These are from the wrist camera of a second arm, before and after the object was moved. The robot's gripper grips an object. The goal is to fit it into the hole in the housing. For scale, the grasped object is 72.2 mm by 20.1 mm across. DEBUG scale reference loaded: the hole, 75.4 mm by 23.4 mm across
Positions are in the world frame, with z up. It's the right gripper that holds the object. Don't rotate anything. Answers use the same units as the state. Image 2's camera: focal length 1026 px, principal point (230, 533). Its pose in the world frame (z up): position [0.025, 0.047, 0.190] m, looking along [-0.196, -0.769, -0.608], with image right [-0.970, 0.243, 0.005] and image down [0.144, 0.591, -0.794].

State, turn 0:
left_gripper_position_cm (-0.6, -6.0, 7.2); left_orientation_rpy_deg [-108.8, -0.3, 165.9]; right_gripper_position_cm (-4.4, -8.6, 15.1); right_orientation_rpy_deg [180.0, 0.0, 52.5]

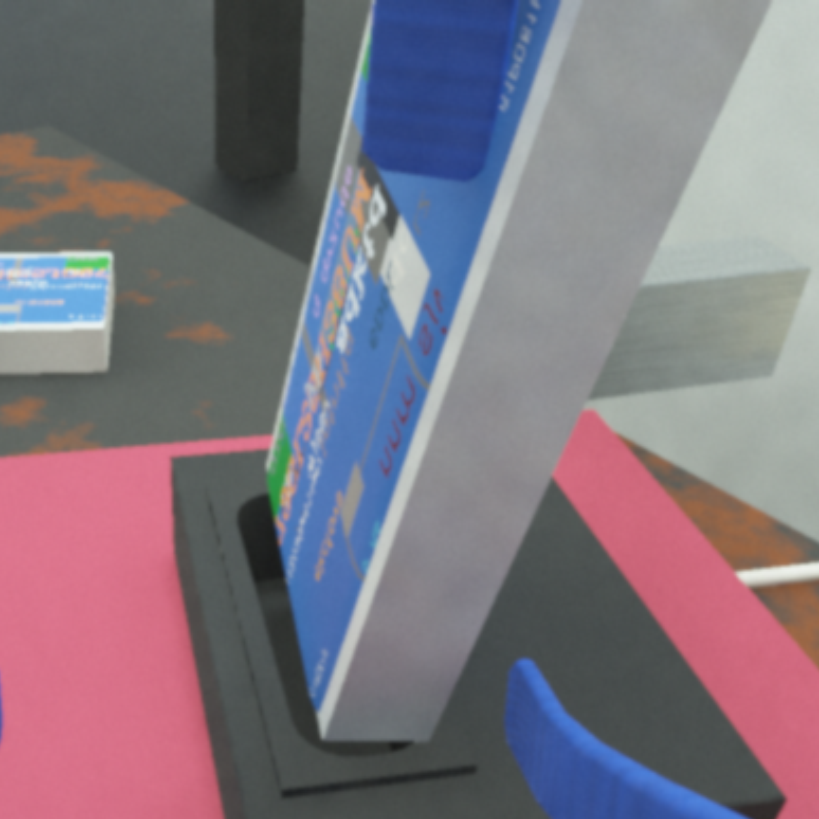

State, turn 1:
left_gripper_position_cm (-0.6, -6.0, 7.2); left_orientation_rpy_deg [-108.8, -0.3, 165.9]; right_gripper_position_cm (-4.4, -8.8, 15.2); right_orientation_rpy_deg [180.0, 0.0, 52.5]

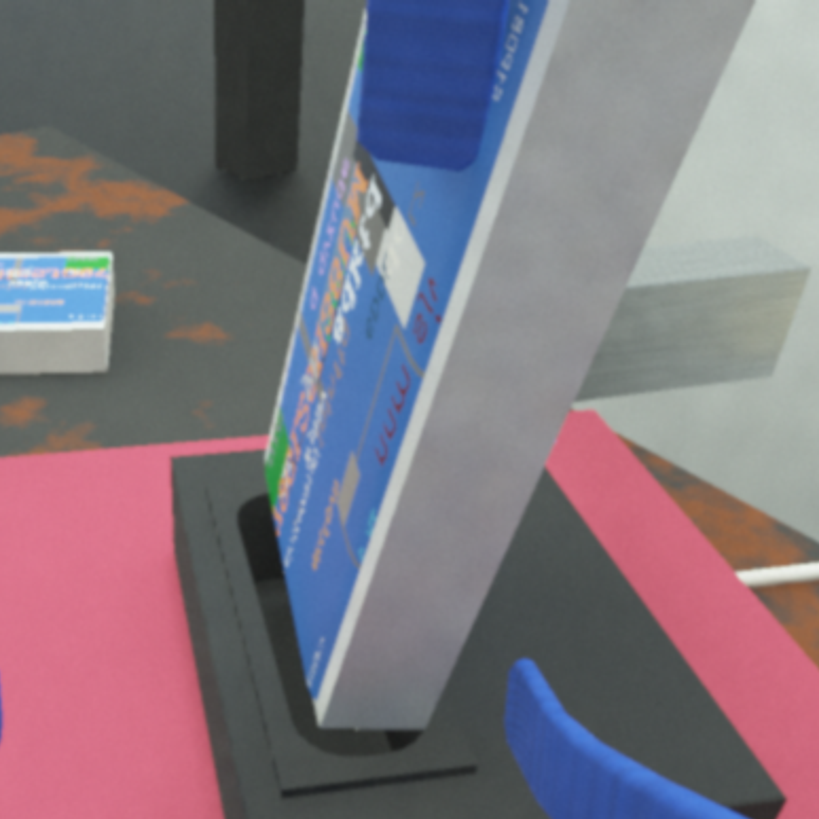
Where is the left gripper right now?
(-0.6, -6.0, 7.2)
